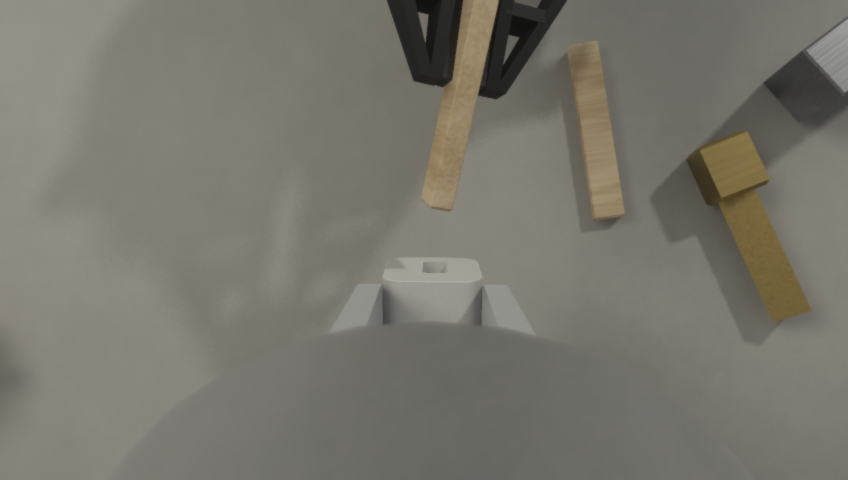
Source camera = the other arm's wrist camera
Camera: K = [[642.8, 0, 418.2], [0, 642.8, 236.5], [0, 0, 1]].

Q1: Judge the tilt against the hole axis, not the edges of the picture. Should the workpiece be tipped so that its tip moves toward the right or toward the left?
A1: Its tip should move toward the right.
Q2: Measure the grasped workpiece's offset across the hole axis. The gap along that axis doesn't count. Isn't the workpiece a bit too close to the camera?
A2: Yes
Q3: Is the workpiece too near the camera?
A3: Yes
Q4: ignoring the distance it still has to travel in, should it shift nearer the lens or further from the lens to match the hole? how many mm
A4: further from the lens, 8 mm
